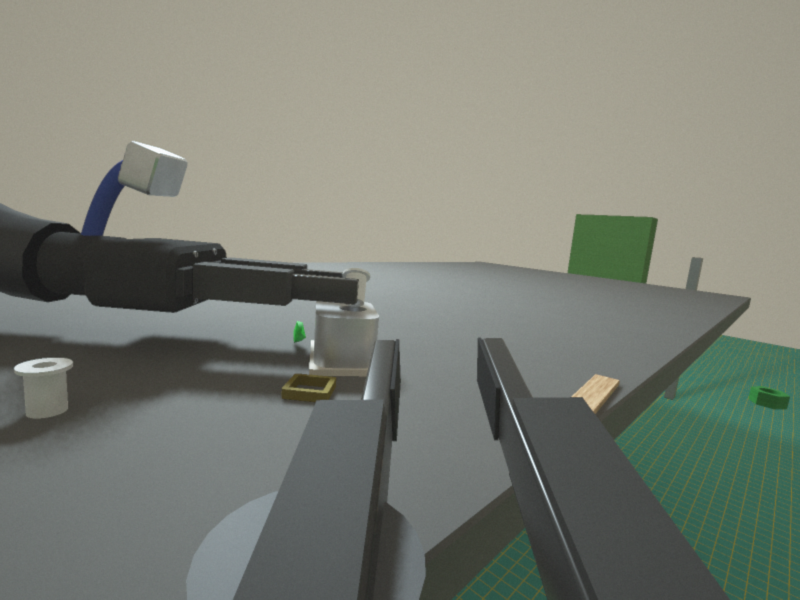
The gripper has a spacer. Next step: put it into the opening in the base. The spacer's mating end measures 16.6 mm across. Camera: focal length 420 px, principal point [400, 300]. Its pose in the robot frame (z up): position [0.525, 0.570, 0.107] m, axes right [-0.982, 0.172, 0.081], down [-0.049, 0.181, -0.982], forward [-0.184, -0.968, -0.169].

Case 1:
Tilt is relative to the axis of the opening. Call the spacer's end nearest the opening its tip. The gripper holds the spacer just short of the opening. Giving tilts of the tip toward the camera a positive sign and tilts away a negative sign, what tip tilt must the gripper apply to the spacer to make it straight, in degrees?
-34°

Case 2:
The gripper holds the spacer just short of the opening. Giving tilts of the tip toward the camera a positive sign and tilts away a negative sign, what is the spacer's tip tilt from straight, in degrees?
+34°

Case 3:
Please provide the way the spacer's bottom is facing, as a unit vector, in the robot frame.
[0.08, 0.56, -0.83]

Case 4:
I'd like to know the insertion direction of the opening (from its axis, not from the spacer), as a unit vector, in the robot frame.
[0.00, 0.00, -1.00]

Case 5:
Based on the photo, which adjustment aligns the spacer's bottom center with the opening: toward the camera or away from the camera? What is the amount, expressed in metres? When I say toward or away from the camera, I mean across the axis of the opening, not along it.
Hard to tell from this view: somewhere between 0.0050 m toward and 0.0120 m away. A closer look or another angle would help.

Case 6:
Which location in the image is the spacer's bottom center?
[353, 302]

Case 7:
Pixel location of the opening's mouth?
[353, 308]

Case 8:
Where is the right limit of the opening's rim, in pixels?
[365, 309]

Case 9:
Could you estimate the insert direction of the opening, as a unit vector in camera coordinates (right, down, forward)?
[-0.08, 0.98, 0.17]

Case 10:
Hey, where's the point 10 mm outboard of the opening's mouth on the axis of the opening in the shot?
[353, 296]

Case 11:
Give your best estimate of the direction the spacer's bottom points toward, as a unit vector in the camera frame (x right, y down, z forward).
[-0.05, 0.91, -0.42]

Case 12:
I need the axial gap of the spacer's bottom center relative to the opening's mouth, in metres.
0.0048 m

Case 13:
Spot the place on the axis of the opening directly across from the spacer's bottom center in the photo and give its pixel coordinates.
[353, 302]

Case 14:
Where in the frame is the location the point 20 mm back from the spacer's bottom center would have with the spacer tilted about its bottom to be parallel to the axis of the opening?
[355, 277]

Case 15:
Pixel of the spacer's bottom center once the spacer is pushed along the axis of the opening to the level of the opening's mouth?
[353, 308]

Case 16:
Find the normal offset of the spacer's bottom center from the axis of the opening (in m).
0.0003 m
